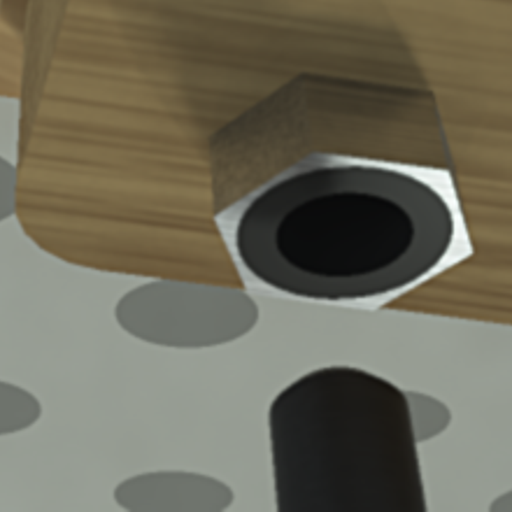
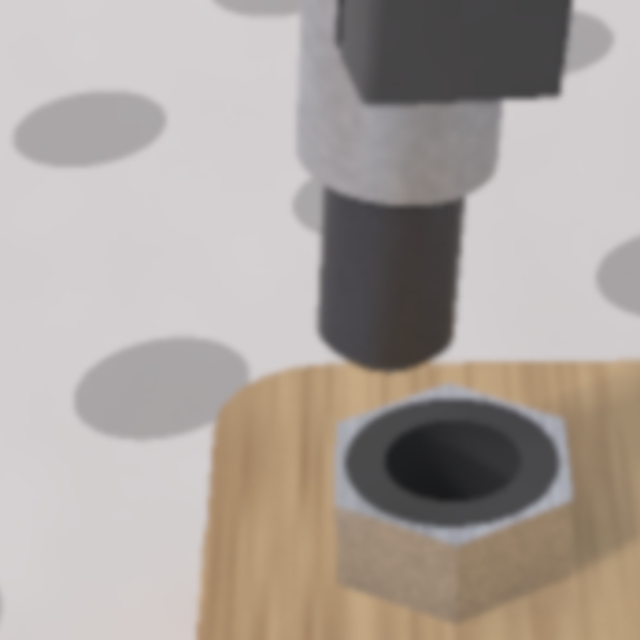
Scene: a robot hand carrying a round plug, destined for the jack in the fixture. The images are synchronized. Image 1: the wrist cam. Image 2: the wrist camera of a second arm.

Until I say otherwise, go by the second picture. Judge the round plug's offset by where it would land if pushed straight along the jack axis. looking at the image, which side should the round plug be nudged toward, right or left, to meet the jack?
right

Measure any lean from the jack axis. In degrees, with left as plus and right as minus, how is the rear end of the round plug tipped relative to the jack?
-4°
